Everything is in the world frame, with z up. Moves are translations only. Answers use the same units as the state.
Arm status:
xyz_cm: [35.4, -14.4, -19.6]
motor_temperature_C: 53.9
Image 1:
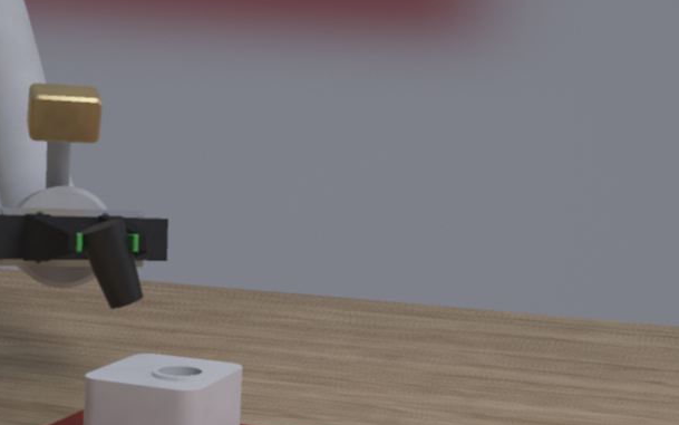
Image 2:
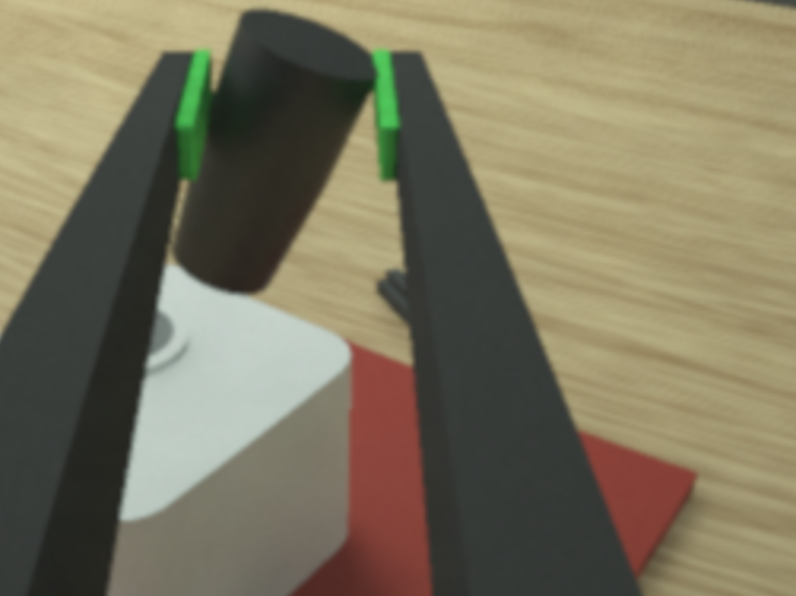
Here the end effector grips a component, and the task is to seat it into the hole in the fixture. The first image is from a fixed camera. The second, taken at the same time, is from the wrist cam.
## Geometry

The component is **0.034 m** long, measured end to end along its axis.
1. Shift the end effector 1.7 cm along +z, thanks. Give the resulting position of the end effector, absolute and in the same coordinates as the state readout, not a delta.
[35.4, -14.4, -17.9]

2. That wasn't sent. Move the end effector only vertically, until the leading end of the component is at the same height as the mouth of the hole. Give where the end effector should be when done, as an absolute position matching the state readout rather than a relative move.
[35.4, -14.4, -22.2]

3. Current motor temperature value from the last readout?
53.9 C
